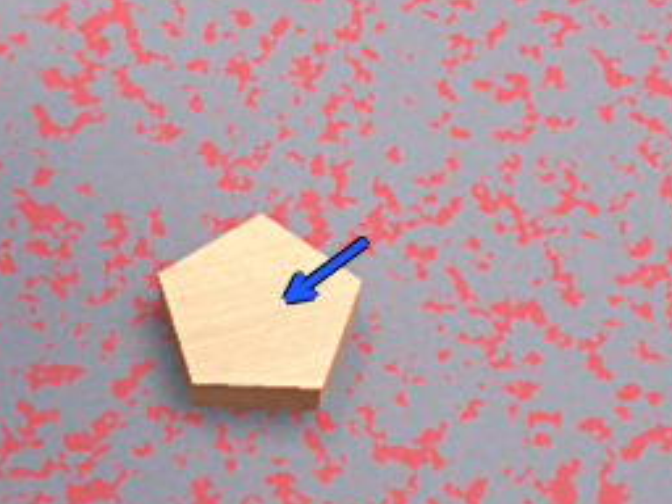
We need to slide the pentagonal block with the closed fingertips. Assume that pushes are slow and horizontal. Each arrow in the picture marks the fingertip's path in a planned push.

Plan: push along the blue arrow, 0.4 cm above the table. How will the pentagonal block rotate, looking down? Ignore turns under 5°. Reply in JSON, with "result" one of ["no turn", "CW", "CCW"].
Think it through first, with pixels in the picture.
The push goes from (363, 242) to (289, 297).
In the picture, it goes mostly left.
The center of mass is at (258, 319). Projected to the push's height, it's at (257, 325).
The push's line passes through the center of mass.
Pushing left, through the center of mass, slides it with almost no turn.
Answer: {"result": "no turn"}
